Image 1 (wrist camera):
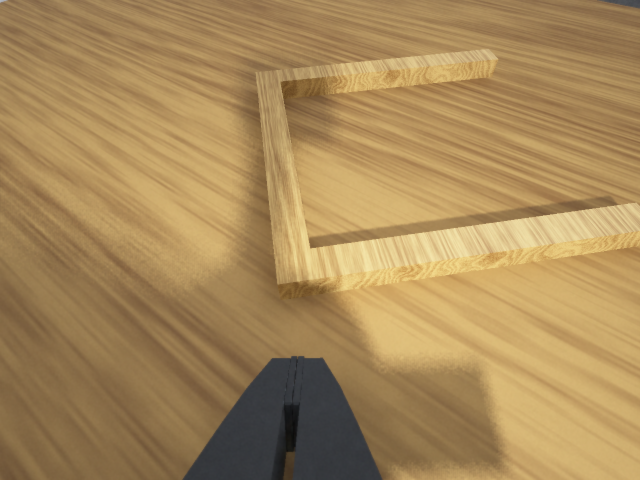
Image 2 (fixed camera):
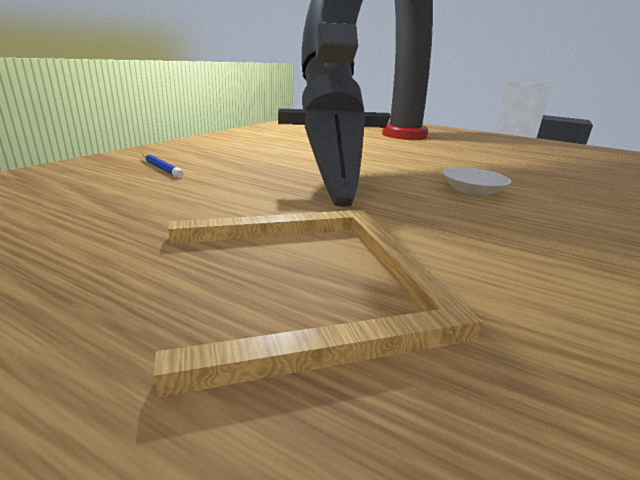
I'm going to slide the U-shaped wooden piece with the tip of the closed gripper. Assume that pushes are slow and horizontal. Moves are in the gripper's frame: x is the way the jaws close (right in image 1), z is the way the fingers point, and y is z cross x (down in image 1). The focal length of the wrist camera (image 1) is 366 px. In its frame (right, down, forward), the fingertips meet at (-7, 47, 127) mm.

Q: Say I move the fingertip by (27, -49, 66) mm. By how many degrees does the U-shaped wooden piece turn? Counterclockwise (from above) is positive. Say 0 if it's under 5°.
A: 0

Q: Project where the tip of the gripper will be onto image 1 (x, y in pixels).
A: (359, 203)
